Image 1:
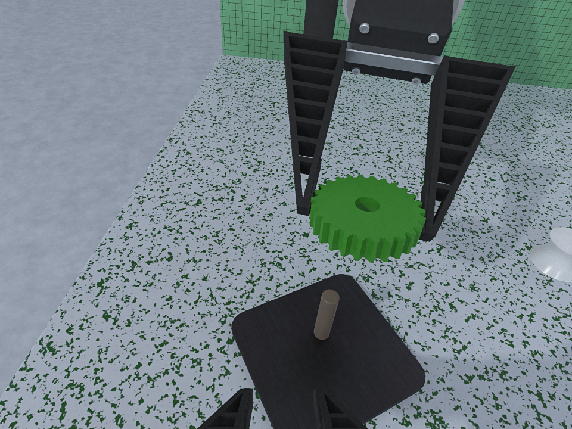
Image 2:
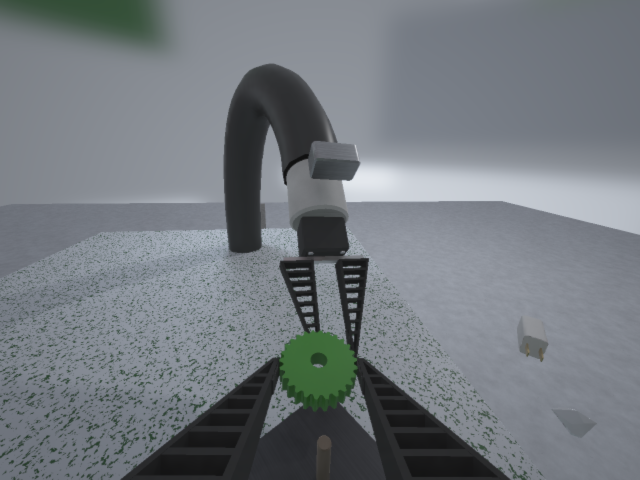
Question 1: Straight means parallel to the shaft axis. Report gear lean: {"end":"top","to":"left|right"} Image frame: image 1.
{"end":"top","to":"left"}
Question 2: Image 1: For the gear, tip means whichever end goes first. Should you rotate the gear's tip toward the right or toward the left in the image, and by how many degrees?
Toward the left, 4°
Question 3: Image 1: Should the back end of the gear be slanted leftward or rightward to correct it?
It should be slanted rightward.
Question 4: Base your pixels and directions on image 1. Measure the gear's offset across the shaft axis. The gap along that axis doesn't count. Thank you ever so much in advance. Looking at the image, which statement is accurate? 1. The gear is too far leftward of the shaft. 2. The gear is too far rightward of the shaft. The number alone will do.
2
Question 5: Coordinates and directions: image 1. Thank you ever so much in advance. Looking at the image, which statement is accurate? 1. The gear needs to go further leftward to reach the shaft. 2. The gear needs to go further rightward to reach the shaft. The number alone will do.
1
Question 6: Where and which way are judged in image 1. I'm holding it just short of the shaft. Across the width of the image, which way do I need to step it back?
To the left.
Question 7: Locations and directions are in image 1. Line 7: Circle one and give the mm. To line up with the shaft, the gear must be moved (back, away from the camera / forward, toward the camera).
Back, away from the camera, 3.0 mm
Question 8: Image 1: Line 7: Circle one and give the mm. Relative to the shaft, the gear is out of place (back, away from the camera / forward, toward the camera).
Forward, toward the camera, 3.0 mm
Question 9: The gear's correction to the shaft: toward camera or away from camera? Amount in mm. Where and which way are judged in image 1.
Away from camera, 3.0 mm.
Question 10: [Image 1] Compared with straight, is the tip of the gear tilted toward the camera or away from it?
The tip is tilted 5° toward the camera.
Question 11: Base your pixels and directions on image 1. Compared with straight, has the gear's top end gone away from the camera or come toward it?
Away
